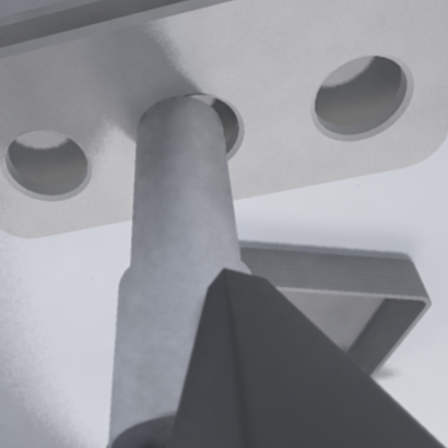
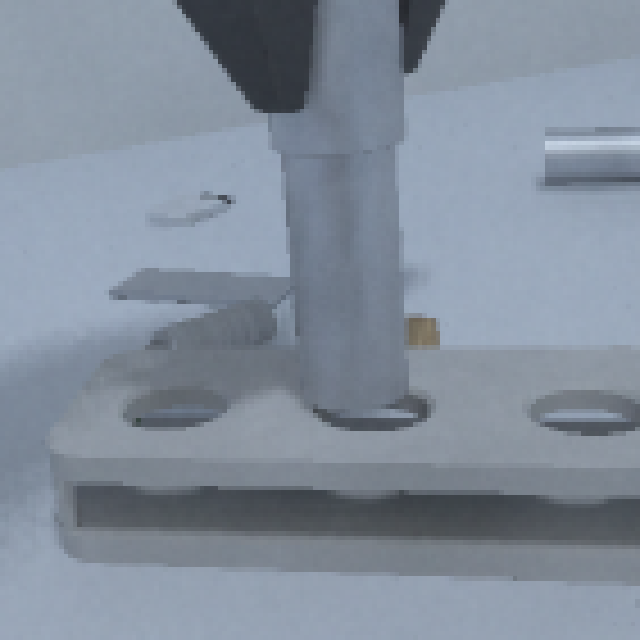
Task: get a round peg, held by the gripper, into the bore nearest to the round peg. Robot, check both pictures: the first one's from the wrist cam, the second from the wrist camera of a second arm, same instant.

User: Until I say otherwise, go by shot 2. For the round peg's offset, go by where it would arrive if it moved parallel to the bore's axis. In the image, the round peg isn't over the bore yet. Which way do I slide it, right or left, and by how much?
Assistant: Right, 5 mm
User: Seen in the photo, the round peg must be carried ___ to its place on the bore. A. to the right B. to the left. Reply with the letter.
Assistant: A
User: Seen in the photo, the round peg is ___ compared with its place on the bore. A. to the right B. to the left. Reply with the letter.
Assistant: B
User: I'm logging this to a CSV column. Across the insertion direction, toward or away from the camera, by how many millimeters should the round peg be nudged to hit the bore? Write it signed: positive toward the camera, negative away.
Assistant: 4
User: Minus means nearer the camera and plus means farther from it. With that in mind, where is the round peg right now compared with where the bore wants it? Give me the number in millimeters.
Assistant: +4 mm
